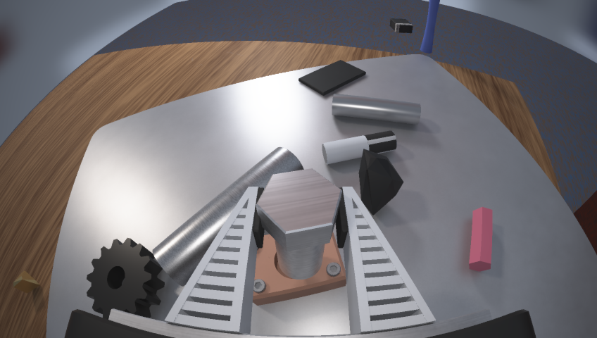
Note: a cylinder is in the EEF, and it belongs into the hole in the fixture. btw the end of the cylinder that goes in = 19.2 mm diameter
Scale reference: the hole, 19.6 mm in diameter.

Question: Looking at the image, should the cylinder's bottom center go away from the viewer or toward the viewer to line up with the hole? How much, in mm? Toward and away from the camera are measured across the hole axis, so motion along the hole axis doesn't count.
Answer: away, 4.4 mm
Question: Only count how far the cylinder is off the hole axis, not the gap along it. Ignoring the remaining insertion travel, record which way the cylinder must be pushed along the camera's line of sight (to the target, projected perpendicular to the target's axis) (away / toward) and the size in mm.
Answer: Away, 4.4 mm
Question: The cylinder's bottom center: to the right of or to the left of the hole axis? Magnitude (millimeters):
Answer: right, 2.3 mm
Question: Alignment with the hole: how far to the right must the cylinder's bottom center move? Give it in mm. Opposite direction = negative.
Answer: -2.3
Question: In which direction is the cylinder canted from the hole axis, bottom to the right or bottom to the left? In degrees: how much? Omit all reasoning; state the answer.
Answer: left, 6°
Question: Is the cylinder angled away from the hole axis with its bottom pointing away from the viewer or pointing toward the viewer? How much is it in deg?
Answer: toward, 5°
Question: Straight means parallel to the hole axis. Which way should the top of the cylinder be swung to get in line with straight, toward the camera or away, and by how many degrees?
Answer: Toward the camera, 5°
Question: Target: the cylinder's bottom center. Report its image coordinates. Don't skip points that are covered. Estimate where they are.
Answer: x=300, y=261
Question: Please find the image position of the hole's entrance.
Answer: x=294, y=259
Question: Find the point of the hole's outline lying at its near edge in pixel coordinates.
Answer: x=299, y=278
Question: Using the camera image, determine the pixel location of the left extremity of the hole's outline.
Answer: x=274, y=264
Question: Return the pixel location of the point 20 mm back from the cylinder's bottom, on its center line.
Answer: x=300, y=238
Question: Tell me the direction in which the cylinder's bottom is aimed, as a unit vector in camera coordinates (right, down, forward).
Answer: [0.00, 0.73, 0.69]
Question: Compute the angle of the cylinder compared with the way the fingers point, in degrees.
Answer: 90°
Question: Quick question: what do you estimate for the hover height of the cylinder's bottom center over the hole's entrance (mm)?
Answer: 7.3 mm
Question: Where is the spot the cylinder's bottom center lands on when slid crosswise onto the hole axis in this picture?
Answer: x=292, y=254
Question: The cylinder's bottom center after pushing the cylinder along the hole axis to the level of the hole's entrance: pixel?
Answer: x=301, y=266
